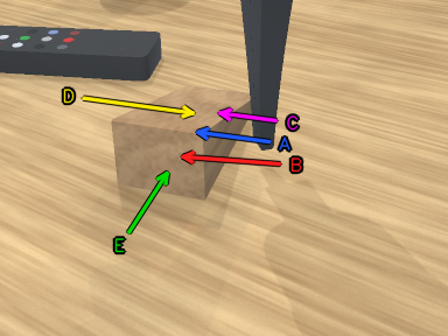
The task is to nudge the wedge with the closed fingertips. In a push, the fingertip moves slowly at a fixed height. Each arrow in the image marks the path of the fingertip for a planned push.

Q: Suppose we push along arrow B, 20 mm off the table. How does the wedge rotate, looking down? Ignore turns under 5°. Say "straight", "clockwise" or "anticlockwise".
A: clockwise
